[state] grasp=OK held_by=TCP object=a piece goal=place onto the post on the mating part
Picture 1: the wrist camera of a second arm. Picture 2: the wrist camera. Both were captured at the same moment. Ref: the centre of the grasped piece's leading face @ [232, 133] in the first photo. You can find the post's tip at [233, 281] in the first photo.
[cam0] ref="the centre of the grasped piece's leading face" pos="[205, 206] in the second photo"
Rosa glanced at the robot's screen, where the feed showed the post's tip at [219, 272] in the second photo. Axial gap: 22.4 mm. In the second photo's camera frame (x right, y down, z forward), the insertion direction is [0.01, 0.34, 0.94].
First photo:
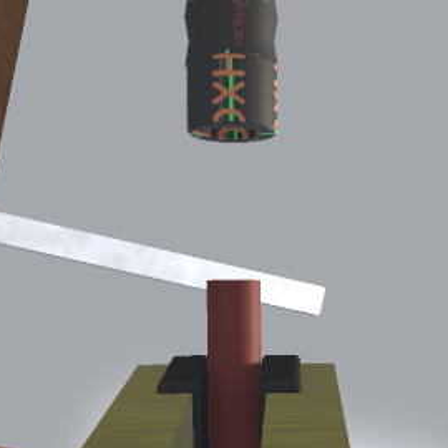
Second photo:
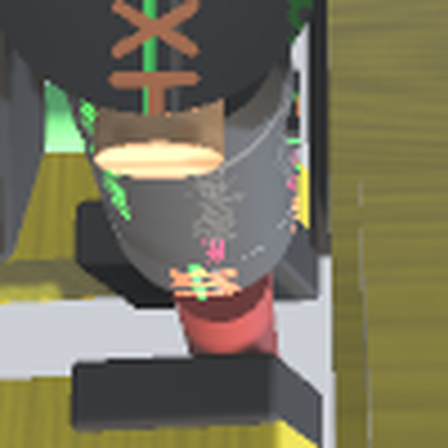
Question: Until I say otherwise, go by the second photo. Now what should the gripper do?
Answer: It's lined up and straight, so guide it straight on.
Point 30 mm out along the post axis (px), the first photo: [231, 83]
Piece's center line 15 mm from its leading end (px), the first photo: [231, 33]
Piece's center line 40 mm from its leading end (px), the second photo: [172, 39]
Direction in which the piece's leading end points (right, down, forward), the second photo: [0.01, 0.34, 0.94]
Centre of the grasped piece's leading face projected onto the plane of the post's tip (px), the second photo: [218, 273]
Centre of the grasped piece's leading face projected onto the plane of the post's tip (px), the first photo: [234, 281]
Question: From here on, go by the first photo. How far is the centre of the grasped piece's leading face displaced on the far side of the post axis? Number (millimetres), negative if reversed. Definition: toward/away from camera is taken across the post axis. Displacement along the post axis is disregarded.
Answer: 0.0
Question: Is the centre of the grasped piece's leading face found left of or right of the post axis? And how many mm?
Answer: Right, 0.1 mm
